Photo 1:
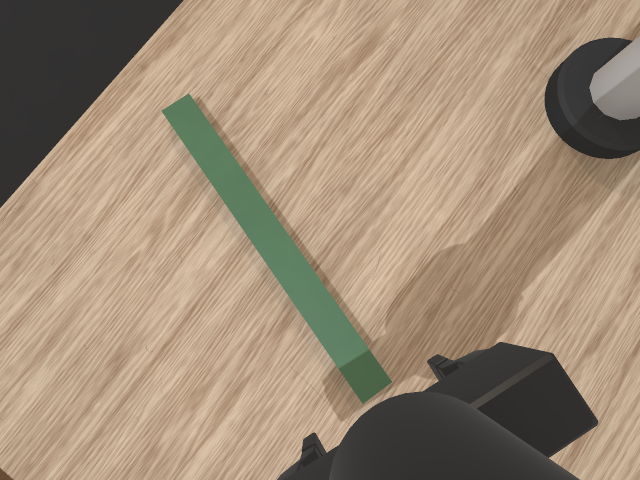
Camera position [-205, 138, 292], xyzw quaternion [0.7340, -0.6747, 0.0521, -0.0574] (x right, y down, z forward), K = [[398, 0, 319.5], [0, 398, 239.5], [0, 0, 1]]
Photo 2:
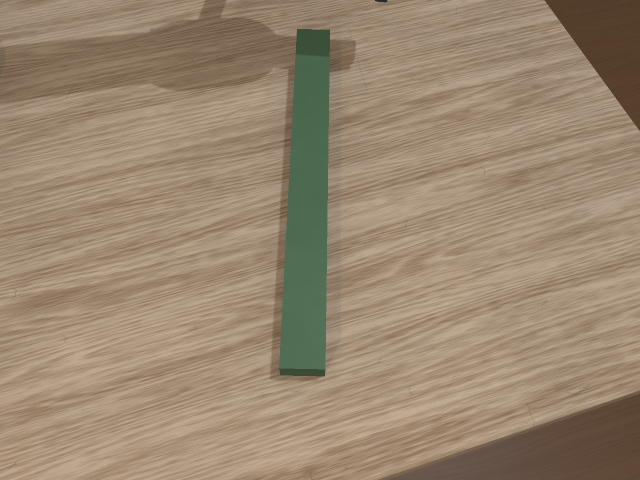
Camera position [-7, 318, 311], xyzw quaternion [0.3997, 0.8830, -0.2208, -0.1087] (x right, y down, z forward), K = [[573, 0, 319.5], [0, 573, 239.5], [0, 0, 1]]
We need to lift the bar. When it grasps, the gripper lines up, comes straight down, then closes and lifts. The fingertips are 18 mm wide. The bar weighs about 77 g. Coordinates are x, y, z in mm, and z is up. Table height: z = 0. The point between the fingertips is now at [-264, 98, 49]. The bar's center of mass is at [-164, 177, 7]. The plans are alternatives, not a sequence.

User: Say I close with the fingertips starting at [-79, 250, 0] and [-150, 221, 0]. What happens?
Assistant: A finger hits the bar on the way in.

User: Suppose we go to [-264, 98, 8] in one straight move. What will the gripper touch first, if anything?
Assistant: Nothing

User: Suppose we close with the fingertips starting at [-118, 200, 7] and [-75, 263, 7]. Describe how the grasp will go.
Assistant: A finger hits the bar on the way in.

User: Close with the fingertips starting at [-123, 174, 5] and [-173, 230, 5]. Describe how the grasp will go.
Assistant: It's held firmly, and lifts cleanly.

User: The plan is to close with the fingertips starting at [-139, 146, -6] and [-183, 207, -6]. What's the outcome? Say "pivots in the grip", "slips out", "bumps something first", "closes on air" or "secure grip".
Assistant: bumps something first

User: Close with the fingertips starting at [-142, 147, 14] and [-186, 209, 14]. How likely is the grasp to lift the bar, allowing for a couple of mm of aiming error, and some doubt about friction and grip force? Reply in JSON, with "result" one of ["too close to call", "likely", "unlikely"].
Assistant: {"result": "too close to call"}
